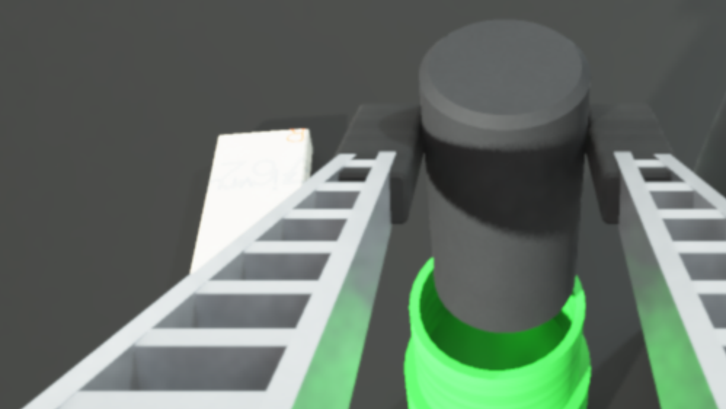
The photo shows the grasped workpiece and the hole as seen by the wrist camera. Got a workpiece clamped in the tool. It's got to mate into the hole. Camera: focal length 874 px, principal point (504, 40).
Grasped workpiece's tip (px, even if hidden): (504, 276)
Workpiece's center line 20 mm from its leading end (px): (504, 196)
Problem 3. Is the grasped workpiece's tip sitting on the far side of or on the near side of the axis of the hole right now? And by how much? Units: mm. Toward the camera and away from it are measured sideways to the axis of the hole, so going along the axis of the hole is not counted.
4 mm to the far side
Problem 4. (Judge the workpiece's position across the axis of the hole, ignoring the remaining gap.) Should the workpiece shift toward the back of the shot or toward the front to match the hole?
Toward the front
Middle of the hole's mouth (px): (497, 300)
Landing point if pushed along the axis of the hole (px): (504, 282)
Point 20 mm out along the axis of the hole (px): (496, 221)
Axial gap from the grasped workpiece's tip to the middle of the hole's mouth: 2 mm
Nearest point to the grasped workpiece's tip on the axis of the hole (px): (497, 294)
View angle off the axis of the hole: 37°
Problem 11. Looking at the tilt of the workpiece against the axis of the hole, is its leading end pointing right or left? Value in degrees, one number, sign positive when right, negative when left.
0
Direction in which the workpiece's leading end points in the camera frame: [0.00, 0.80, 0.60]
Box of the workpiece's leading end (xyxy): [442, 228, 567, 330]
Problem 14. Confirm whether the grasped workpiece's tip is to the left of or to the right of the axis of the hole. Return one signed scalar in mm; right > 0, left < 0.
1
